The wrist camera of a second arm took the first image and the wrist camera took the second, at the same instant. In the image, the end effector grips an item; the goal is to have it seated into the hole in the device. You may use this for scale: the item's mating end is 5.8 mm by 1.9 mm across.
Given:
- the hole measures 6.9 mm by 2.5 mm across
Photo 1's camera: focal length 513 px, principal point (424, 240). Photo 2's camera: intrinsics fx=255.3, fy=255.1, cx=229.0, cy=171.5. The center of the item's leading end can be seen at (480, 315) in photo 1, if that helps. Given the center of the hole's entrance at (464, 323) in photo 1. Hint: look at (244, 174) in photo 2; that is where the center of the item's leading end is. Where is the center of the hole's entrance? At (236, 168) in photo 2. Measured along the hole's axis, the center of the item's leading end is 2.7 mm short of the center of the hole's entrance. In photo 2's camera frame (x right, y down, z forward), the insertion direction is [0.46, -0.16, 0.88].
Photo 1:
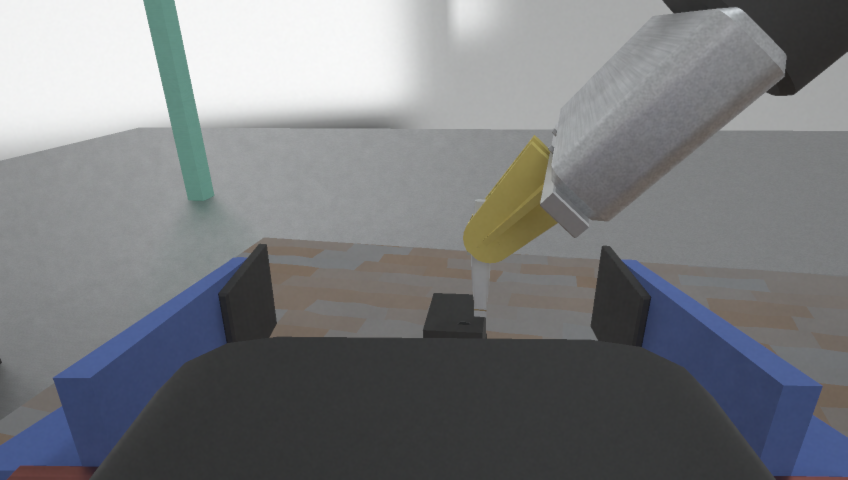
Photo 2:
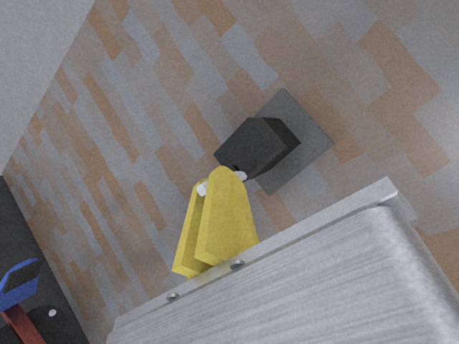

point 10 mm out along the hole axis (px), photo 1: (464, 304)
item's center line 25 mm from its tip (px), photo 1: (480, 266)
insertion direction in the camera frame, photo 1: [0.04, 0.93, 0.38]
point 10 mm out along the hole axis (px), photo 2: (229, 170)
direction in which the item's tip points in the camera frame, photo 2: [0.40, -0.12, 0.91]
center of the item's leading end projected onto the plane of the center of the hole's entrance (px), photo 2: (246, 174)
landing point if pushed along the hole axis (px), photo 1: (480, 320)
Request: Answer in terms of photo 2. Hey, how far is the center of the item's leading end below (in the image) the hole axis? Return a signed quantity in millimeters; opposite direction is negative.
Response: 6.0
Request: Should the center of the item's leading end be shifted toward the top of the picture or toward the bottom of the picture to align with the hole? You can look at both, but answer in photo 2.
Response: up
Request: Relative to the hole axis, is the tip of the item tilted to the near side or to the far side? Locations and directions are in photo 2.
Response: far side
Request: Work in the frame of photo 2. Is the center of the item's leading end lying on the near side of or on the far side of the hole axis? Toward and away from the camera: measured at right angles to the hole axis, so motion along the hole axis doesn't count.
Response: near side
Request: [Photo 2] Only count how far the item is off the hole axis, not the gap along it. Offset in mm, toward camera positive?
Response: 5.2 mm
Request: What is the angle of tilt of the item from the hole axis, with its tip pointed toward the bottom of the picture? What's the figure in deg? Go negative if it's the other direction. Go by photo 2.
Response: 1
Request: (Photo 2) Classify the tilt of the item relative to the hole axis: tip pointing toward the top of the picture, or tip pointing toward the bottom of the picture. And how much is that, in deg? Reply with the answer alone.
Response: 1° down
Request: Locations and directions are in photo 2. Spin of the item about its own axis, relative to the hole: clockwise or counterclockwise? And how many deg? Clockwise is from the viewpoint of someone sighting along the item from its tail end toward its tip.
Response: Unclear from this view: somewhere between 25° clockwise and 5° counterclockwise. I'd look again from closer, or from another side.
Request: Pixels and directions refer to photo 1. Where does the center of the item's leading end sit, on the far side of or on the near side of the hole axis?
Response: far side
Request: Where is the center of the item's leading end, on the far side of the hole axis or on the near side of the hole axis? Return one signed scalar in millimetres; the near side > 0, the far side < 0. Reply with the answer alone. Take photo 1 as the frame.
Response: -2.3
